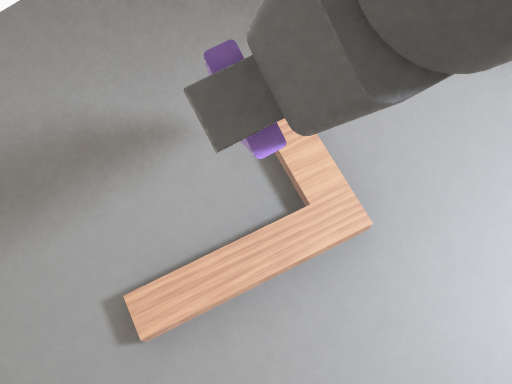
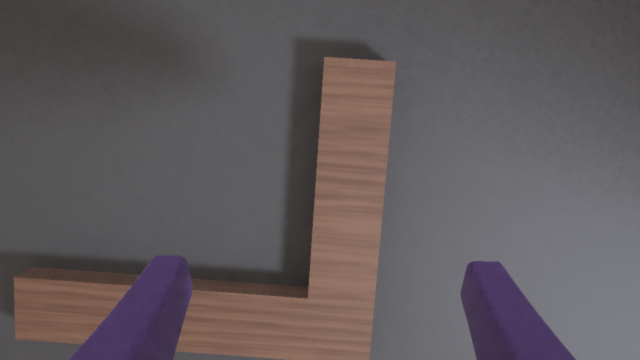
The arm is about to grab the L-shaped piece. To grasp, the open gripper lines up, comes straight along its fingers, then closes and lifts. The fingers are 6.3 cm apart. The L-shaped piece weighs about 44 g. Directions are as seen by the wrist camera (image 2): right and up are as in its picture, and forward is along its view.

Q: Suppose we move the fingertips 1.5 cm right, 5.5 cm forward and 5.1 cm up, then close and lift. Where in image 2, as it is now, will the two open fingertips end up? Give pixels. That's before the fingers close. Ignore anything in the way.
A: (277, 96) and (457, 98)

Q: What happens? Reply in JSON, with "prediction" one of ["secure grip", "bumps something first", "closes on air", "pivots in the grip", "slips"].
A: {"prediction": "closes on air"}

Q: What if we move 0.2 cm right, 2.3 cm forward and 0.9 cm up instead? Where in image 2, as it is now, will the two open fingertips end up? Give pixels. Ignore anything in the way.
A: (221, 224) and (445, 227)

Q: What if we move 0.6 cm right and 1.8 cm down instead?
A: (217, 349) and (491, 355)

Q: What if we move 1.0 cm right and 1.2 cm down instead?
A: (235, 326) and (509, 332)

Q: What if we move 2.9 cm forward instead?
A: (217, 253) and (433, 257)
